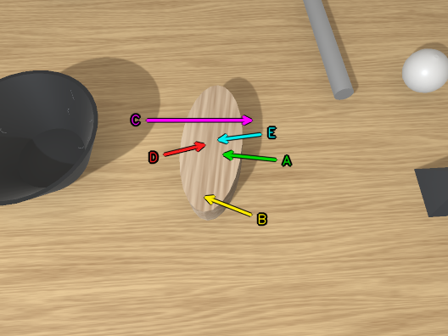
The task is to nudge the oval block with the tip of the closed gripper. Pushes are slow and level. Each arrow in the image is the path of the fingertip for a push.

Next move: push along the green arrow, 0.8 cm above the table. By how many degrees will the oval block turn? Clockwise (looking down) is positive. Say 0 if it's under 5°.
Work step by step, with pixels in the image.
The push goes from (275, 159) to (224, 154).
In the image, it goes mostly left.
The center of mass is at (212, 149).
The push's line passes through the center of mass.
Pushing left, through the center of mass, slides it with almost no turn.
Answer: 0
